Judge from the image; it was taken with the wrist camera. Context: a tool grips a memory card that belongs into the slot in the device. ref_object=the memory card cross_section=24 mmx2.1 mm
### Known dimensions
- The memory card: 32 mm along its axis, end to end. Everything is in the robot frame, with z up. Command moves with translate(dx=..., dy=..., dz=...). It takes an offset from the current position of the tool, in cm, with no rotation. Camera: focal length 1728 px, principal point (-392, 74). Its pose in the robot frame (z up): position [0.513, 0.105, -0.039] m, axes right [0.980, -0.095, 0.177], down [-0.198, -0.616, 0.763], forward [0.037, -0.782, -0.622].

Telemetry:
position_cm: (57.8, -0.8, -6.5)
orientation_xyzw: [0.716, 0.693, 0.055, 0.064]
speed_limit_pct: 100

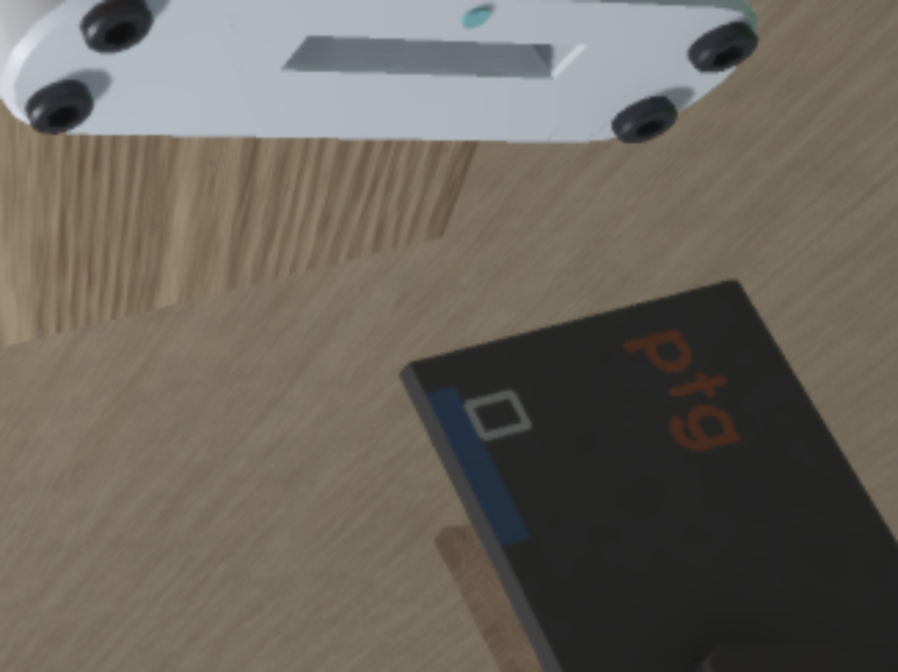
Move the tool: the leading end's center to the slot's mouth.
translate(dx=0.2, dy=0.1, dz=-2.3)
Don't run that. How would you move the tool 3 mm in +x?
translate(dx=0.3, dy=0.0, dz=0.0)
